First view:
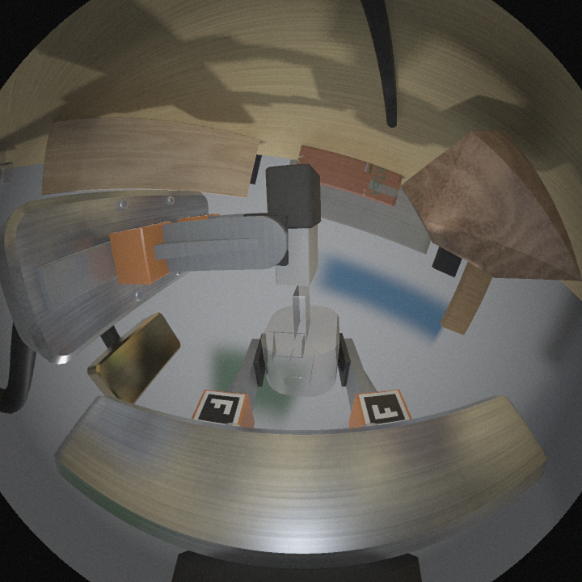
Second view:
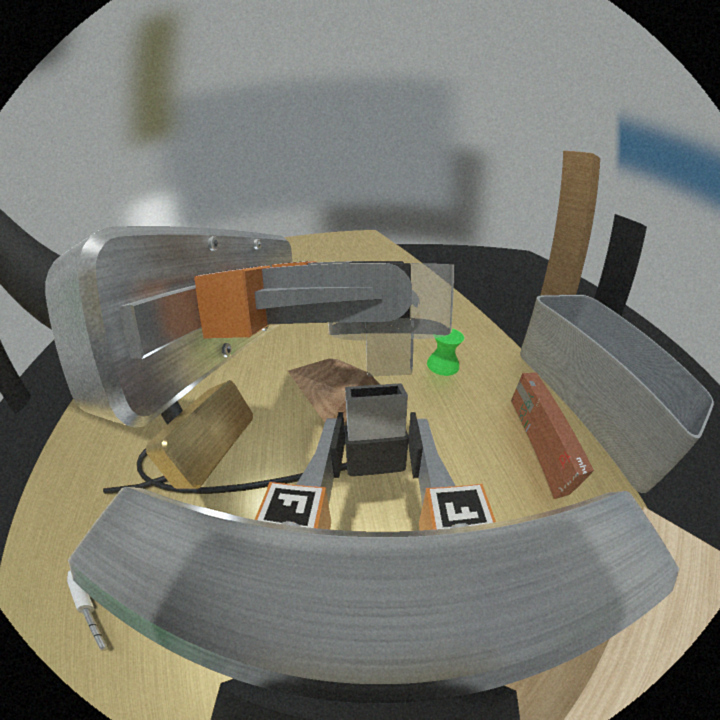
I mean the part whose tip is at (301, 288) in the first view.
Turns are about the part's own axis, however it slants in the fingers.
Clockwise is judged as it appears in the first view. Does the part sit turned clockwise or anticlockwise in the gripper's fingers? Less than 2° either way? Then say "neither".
clockwise
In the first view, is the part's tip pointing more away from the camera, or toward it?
toward
